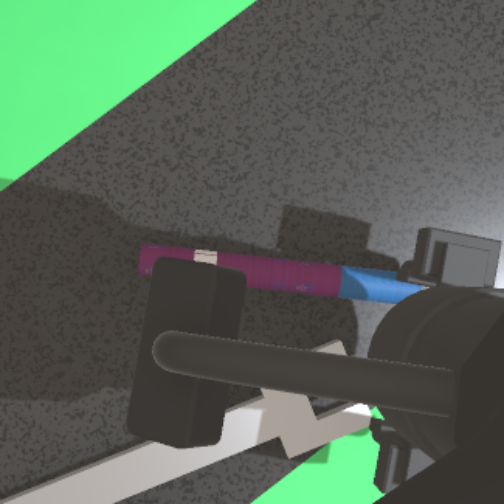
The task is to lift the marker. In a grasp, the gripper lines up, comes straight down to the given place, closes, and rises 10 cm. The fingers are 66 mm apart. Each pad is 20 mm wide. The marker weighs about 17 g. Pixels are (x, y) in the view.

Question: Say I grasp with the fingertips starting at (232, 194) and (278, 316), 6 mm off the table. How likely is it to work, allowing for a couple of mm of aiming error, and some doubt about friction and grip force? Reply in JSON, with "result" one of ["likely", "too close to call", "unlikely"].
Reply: {"result": "likely"}
